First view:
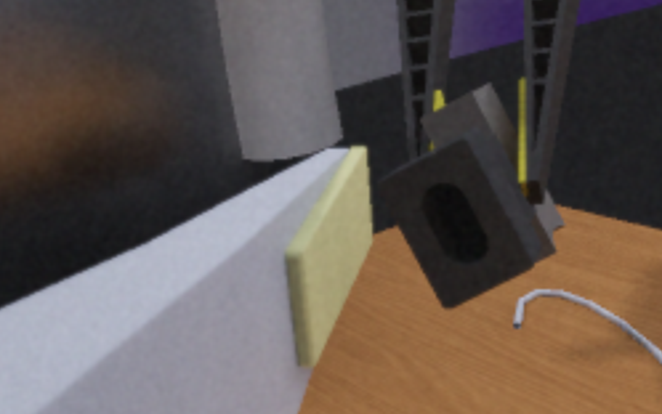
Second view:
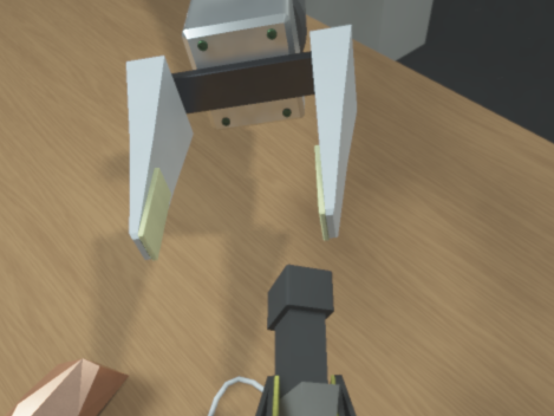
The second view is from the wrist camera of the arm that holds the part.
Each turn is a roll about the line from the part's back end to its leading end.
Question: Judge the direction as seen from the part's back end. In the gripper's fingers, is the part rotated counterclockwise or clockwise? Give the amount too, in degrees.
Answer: 20° clockwise
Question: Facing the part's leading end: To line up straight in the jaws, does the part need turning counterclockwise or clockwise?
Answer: clockwise
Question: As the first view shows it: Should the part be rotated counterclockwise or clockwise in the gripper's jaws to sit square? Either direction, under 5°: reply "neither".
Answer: clockwise
